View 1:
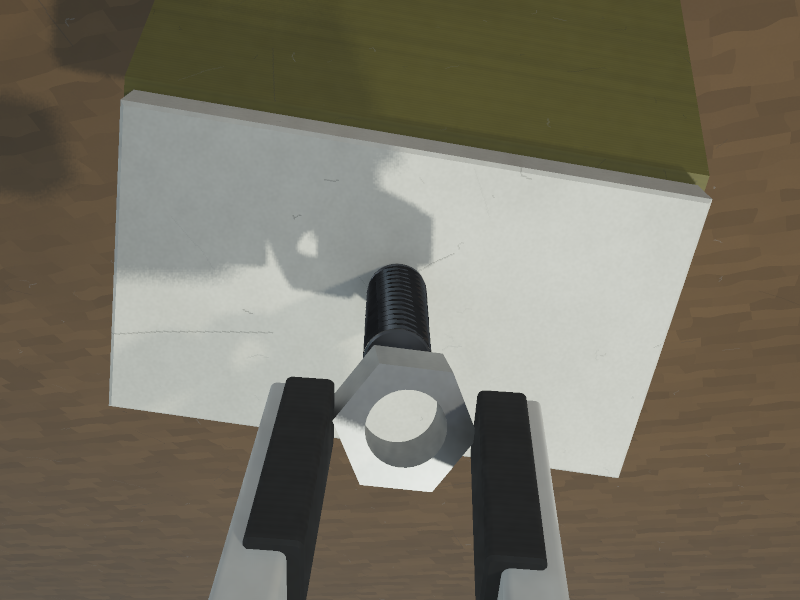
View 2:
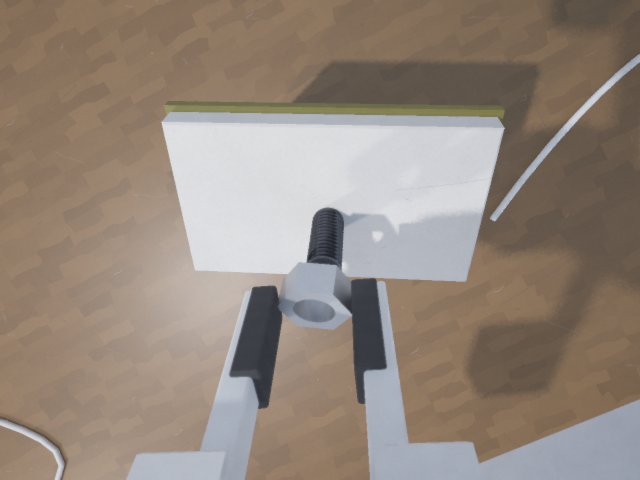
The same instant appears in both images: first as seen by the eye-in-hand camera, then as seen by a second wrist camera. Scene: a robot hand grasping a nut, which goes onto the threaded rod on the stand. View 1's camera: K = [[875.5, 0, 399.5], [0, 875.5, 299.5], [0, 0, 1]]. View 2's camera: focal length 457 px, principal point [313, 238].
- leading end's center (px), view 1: [398, 405]
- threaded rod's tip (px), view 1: [397, 360]
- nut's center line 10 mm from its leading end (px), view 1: [406, 428]
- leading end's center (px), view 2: [318, 282]
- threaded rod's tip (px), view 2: [323, 271]
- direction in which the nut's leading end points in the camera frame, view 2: [0.14, -0.76, 0.64]
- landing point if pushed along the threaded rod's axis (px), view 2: [320, 263]
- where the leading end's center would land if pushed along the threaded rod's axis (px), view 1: [398, 378]

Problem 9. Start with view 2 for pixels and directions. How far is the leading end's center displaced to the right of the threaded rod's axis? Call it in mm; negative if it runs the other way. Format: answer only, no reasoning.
-1.1

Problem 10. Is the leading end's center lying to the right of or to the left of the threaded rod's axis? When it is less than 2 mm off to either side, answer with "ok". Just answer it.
ok

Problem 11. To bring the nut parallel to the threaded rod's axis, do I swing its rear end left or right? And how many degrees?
3° right

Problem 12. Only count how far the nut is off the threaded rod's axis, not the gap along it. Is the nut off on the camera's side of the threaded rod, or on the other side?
the camera's side

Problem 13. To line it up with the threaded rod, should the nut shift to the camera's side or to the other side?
the other side

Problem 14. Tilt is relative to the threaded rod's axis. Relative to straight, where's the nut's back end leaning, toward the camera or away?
It's leaning away from the camera.

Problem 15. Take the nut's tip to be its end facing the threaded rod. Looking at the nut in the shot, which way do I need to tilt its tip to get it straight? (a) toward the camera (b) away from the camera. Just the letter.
b

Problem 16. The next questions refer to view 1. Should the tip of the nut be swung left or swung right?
It should be swung right.
